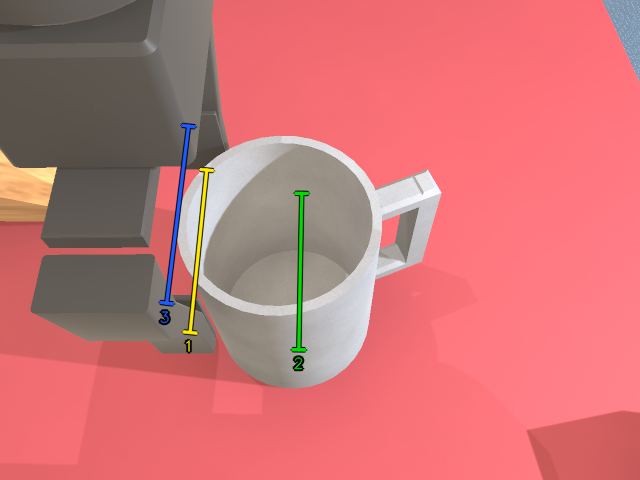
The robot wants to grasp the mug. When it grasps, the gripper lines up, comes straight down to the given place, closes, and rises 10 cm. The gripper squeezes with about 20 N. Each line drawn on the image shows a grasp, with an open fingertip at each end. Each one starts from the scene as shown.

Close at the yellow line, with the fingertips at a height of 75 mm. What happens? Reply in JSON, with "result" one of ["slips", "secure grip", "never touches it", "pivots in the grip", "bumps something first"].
{"result": "slips"}

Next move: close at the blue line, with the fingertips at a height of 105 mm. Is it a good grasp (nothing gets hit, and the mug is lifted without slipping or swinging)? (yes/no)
no
